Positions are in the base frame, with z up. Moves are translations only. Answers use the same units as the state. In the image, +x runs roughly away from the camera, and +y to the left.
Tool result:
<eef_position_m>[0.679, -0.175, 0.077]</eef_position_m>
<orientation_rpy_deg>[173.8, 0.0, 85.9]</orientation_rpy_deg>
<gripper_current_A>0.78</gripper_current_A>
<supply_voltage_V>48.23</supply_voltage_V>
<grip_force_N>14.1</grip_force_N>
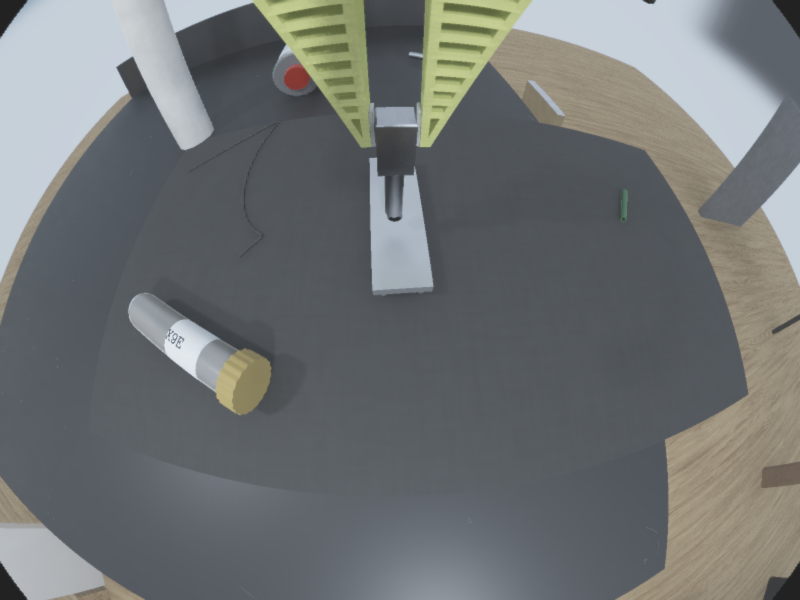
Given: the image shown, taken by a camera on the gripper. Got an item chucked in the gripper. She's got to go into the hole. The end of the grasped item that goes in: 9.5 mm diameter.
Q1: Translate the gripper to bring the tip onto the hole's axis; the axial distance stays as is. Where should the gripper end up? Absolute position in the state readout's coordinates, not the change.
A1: [0.691, -0.176, 0.077]
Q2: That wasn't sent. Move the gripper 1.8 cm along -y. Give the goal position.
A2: [0.679, -0.193, 0.077]
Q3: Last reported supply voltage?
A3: 48.23 V
